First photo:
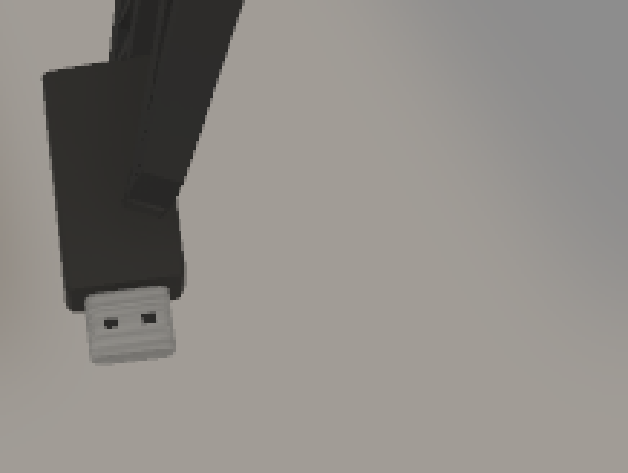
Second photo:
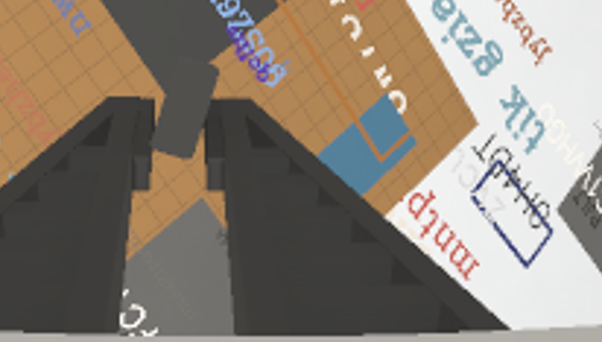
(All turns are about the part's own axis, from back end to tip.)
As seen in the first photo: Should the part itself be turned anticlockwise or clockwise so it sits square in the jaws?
Clockwise
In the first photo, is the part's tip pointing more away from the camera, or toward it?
Toward
